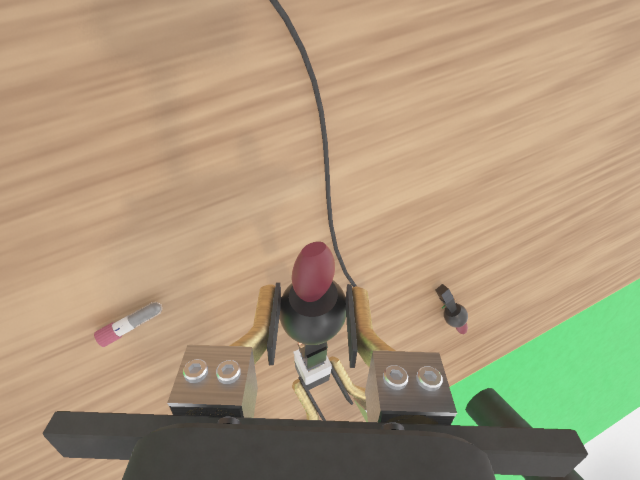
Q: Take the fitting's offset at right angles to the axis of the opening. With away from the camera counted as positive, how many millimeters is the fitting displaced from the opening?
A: -5 mm
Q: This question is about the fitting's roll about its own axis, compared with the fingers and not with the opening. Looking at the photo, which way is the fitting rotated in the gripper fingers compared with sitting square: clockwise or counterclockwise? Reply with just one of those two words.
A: counterclockwise
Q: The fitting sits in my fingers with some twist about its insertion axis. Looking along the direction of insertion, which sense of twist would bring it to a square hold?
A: Clockwise
